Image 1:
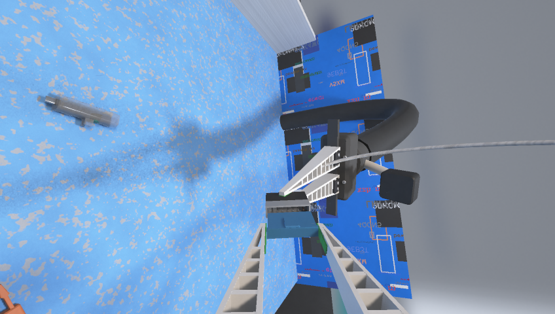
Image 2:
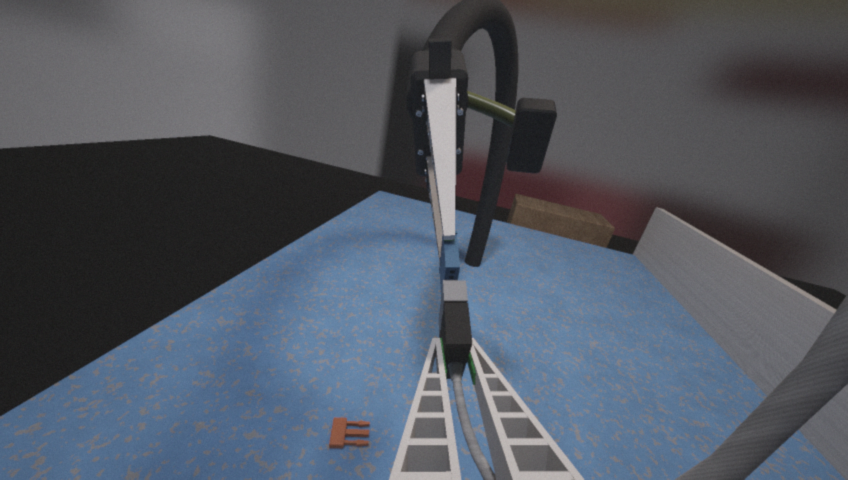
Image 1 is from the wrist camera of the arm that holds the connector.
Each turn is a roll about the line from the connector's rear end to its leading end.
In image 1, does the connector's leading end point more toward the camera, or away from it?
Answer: Away
